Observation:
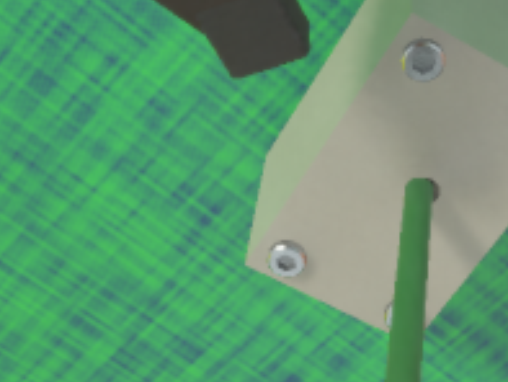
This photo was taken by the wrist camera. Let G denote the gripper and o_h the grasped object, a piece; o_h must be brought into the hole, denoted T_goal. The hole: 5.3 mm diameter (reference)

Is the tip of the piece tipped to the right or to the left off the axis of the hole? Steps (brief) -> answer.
Tip at x=419, y=189
30 mm back along its center line: x=409, y=299
If it were straight, that would be at x=423, y=300
The difference has a component of 13.2 px to the left
At about 7.02 px/mm, that's 13.2 / 7.02 = 1.9 mm
Its tail end leans asin(1.9 / 30) = 4° that way, so its tip points to the right
Answer: right
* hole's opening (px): x=424, y=191
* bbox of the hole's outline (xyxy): [408, 178, 440, 205]
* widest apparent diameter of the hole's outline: 32 px
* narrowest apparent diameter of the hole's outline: 27 px
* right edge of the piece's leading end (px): x=433, y=189
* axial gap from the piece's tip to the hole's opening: 1.6 mm
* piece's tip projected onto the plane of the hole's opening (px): x=418, y=184
